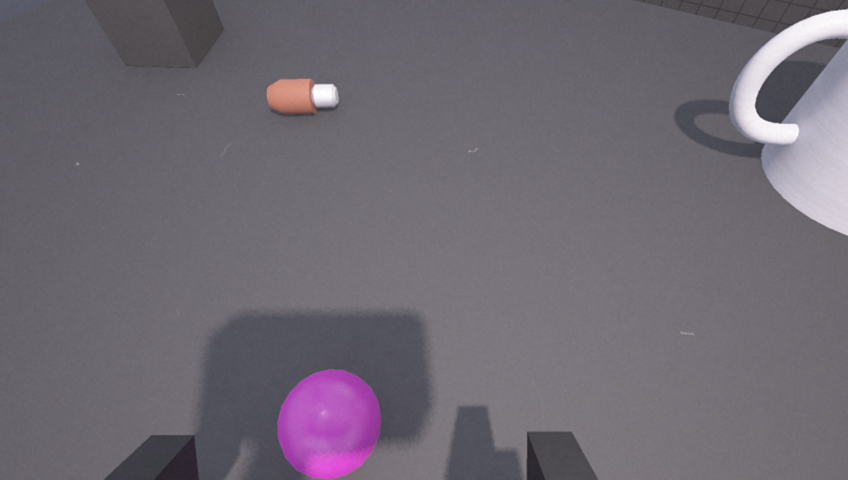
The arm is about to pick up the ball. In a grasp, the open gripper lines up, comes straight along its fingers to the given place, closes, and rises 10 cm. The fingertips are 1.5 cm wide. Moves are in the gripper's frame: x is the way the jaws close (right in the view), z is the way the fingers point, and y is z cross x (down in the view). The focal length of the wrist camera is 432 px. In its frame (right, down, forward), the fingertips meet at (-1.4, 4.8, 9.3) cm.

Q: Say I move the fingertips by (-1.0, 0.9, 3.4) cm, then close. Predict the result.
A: It slips out as the fingers close.

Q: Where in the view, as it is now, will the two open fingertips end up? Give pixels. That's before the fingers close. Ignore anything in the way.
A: (228, 417) and (466, 415)

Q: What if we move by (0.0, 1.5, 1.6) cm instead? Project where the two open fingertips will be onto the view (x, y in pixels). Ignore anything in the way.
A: (238, 477) and (511, 475)

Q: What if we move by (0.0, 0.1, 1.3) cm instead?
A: (227, 431) and (514, 428)

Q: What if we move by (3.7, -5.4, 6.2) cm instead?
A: (388, 197) and (598, 193)
